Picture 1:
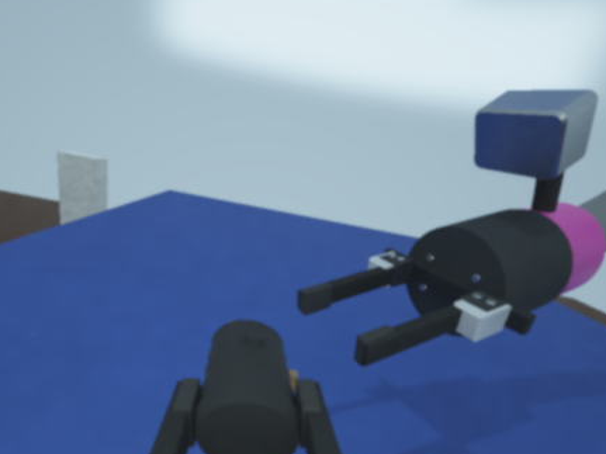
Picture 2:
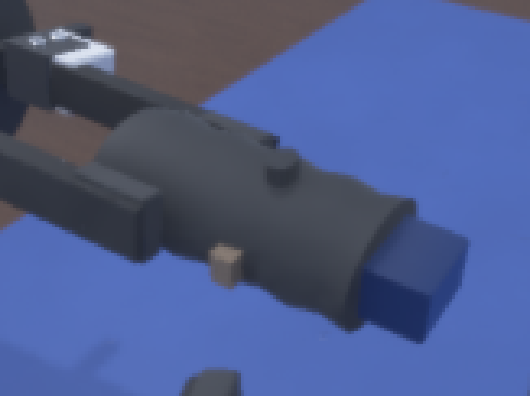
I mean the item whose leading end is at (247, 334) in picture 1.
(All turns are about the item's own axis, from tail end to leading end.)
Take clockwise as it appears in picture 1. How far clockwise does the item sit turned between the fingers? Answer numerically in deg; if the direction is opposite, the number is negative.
9.8
